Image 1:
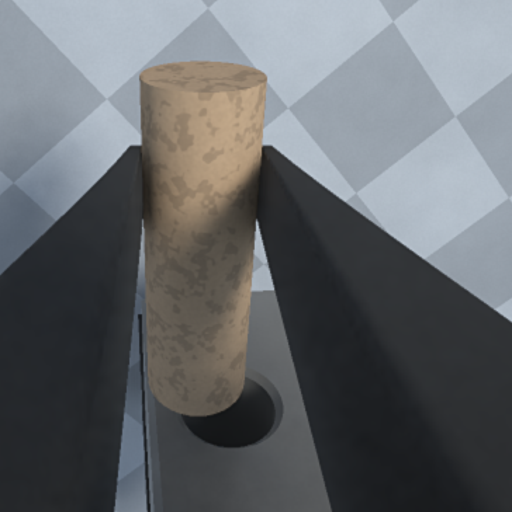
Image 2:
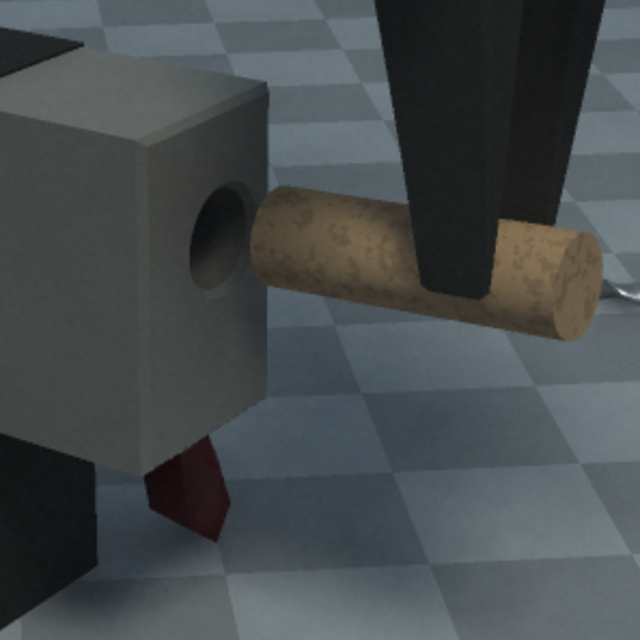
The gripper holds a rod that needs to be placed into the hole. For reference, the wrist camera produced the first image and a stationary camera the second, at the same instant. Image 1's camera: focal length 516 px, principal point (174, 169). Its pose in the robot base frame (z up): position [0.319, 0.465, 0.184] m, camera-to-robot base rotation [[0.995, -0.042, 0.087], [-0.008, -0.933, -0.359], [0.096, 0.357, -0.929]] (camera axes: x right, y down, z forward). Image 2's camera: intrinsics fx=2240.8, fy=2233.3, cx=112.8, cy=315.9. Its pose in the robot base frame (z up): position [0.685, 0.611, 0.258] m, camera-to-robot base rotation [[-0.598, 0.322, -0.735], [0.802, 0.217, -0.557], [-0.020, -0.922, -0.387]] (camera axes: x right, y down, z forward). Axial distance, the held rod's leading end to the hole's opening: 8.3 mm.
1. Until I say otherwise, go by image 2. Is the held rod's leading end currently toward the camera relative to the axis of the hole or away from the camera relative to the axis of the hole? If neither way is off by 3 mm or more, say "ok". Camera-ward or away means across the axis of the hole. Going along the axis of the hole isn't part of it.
away

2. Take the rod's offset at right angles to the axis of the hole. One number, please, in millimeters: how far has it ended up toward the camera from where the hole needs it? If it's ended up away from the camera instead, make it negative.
-6.4 mm

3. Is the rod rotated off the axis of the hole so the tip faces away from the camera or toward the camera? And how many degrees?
away, 1°

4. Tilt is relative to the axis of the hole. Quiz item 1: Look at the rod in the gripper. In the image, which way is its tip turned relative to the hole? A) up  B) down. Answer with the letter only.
B

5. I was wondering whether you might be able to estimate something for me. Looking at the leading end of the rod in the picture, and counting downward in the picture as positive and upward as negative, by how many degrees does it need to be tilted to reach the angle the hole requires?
-3°
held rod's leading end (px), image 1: (195, 375)
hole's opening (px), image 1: (227, 401)
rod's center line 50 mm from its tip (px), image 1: (200, 161)
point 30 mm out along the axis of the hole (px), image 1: (232, 286)
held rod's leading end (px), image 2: (278, 236)
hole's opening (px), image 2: (223, 240)
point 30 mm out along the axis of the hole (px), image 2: (353, 270)
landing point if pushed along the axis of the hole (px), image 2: (243, 228)
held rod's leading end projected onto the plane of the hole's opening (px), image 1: (195, 405)
